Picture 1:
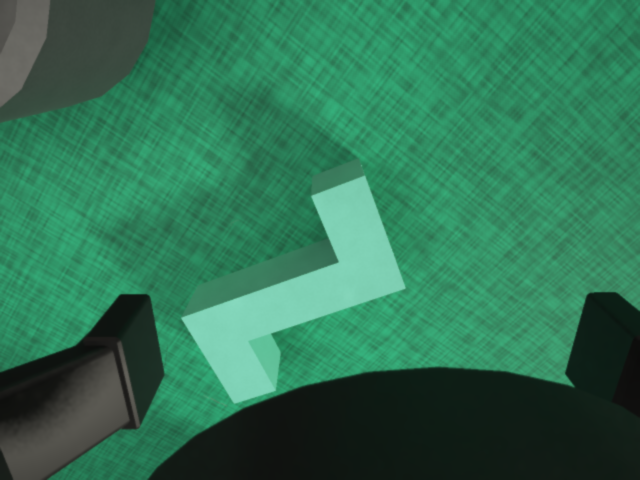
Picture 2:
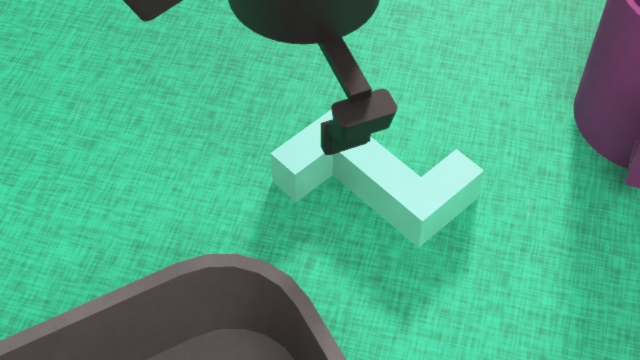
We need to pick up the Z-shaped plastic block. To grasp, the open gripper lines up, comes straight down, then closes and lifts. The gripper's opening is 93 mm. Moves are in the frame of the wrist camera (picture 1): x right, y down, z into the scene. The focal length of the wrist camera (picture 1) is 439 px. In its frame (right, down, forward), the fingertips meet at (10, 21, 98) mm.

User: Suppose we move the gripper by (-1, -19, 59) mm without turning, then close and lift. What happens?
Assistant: The fingers miss it, and close on air.

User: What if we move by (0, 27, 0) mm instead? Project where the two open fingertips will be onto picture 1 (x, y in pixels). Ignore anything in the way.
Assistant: (158, 458) and (575, 456)

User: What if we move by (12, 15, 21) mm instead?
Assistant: (230, 373) and (573, 372)
